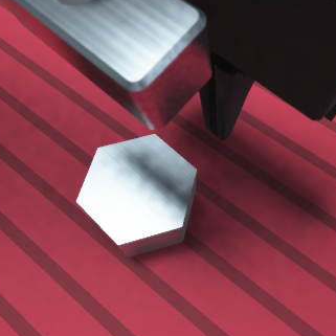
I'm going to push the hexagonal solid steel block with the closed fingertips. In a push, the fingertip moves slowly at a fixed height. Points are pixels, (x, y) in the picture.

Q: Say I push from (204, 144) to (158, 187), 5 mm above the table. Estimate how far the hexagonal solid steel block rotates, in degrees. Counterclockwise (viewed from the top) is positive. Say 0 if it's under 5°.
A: 0
